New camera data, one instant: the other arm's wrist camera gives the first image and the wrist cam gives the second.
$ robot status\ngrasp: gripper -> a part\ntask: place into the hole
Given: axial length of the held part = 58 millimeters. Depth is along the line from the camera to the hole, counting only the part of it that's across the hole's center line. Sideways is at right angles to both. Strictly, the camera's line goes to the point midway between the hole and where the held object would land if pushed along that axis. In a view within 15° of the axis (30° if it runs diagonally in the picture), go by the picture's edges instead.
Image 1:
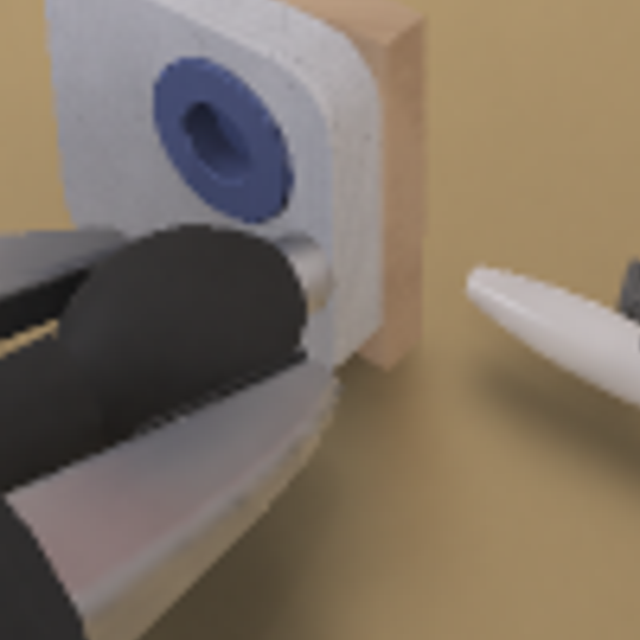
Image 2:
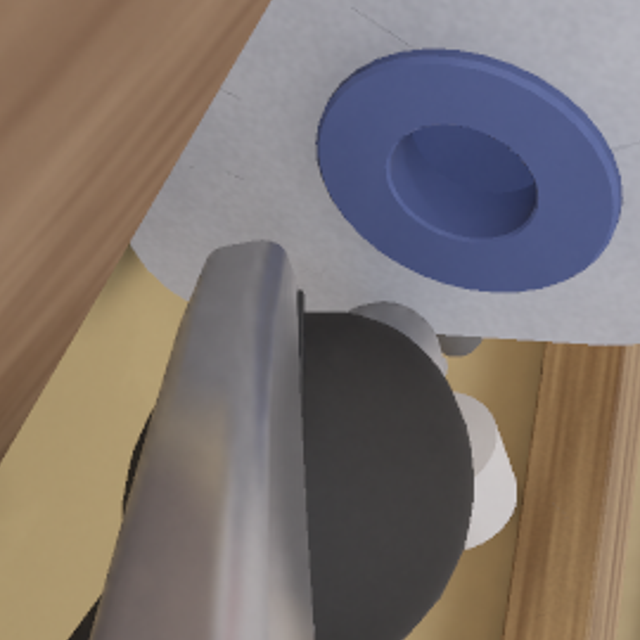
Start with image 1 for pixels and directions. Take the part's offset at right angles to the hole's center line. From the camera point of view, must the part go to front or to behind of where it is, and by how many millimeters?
To behind, 2.8 mm
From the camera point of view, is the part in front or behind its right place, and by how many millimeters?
In front, 2.8 mm
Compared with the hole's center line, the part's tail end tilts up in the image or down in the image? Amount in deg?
11° up
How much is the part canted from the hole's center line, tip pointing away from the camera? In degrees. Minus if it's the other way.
-8
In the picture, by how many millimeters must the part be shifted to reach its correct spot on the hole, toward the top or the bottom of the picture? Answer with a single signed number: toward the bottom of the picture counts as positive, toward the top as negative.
-20.1 mm
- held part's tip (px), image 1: (314, 265)
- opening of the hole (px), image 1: (217, 144)
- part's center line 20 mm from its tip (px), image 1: (184, 335)
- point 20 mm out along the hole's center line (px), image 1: (108, 226)
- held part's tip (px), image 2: (394, 341)
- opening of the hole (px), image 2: (460, 185)
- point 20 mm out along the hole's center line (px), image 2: (378, 378)
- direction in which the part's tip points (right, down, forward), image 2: [0.41, -0.49, 0.77]
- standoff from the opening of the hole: 1.1 mm
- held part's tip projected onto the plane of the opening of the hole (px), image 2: (398, 332)
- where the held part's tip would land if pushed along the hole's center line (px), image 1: (320, 260)
